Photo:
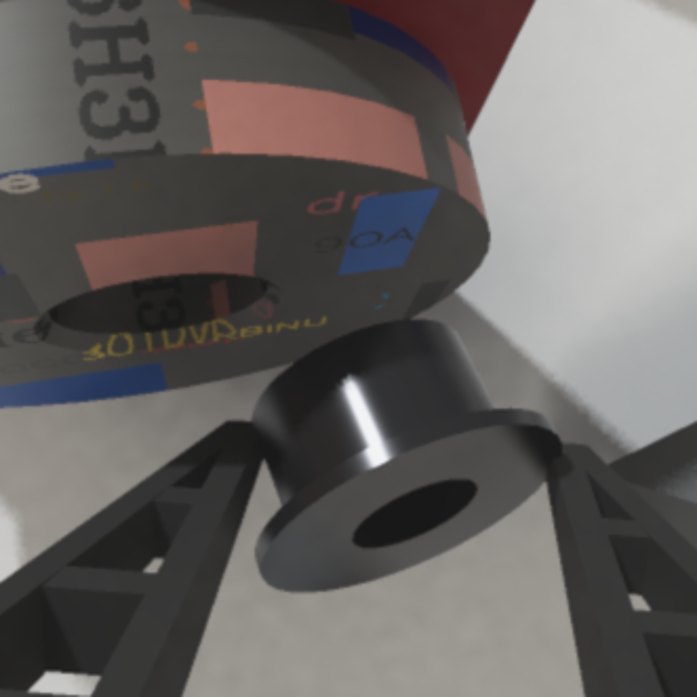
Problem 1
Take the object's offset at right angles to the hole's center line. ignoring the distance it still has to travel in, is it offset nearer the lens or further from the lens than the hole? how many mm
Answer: nearer the lens, 10 mm
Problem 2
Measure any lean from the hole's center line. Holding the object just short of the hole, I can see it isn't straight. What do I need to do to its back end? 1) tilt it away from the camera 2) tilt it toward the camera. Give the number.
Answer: 1
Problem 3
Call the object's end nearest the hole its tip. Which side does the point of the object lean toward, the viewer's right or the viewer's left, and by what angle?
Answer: The viewer's left, 11°
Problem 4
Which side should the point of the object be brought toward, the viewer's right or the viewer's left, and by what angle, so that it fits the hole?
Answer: The viewer's right, 11°
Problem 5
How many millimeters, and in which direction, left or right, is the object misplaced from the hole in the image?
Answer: 23 mm, right
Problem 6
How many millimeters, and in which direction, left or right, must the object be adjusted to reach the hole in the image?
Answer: 23 mm, left
